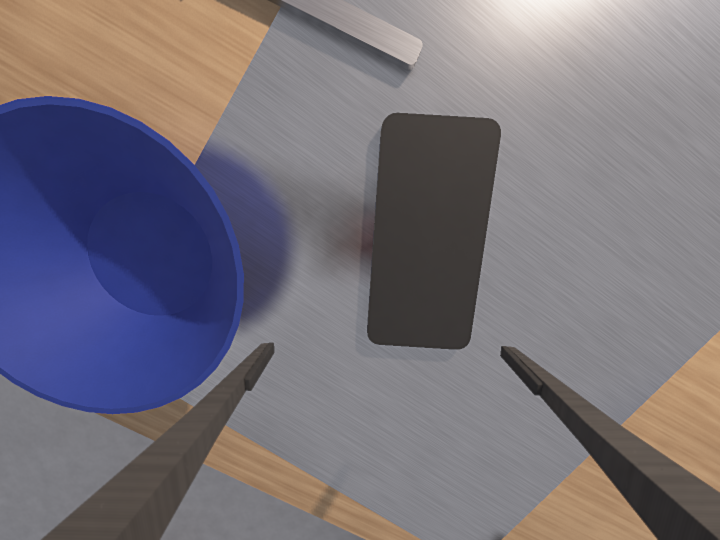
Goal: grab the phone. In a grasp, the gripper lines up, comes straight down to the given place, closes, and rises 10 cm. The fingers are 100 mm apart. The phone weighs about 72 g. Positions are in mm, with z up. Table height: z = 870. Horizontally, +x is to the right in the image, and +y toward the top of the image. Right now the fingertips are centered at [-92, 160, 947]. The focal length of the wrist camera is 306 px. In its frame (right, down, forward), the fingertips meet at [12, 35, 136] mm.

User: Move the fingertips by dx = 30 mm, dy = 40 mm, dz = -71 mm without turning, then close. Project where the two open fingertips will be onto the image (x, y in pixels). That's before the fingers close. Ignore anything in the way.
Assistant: [349, 239] and [506, 240]

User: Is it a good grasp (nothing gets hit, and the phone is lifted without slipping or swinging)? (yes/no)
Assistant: yes

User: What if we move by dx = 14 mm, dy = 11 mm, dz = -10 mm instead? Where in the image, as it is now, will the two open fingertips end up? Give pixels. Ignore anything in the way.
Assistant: [309, 315] and [524, 318]

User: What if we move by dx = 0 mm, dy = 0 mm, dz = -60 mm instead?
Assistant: [302, 303] and [459, 305]

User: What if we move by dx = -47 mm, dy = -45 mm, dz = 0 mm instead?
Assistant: [183, 432] and [392, 436]

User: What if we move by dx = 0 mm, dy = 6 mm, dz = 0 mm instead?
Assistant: [273, 334] and [501, 337]

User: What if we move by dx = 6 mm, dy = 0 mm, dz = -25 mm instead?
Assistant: [299, 325] and [491, 328]

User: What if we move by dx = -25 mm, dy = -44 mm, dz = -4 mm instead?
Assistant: [232, 424] and [436, 428]
